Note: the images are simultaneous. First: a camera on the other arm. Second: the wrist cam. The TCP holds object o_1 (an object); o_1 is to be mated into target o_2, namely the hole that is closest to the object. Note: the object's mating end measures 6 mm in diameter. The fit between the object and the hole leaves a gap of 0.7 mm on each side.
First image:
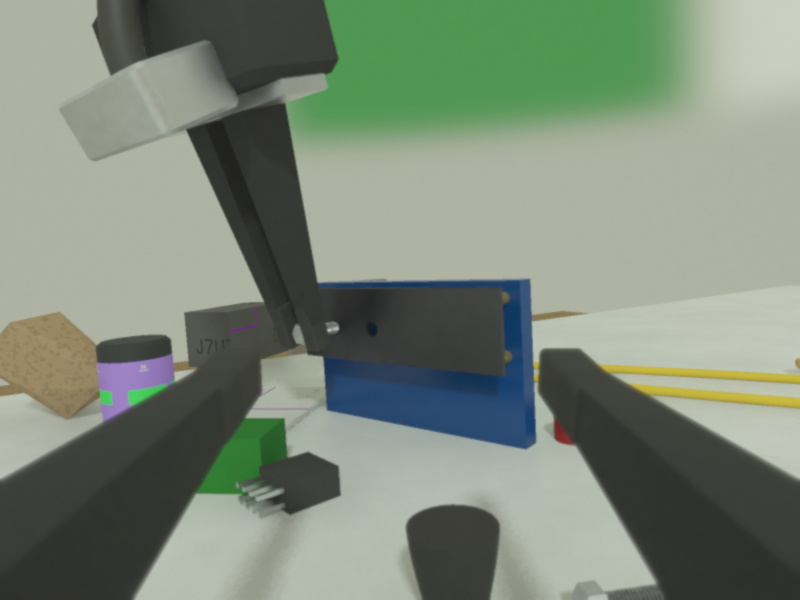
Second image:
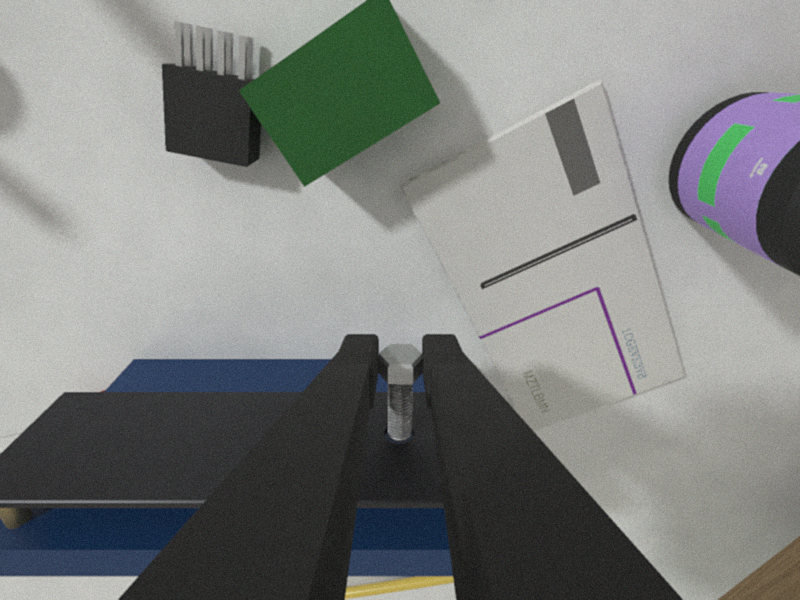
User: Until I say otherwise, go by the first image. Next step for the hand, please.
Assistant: It's lined up and straight, so slide it straight in.

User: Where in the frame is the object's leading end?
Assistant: (335, 327)

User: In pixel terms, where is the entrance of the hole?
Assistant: (335, 327)

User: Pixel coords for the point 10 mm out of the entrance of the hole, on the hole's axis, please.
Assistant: (320, 330)

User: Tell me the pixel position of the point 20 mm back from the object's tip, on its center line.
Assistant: (304, 333)

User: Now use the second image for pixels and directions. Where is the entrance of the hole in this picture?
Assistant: (398, 432)

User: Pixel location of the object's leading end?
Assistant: (399, 432)

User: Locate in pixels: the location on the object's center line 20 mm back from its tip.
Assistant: (400, 366)

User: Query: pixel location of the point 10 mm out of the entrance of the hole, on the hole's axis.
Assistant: (398, 401)

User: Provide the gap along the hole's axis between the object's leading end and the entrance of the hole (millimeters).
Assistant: 0 mm

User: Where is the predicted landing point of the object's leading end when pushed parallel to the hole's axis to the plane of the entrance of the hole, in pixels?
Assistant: (399, 432)

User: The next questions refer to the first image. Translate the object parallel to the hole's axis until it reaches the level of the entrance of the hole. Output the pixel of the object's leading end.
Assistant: (335, 327)
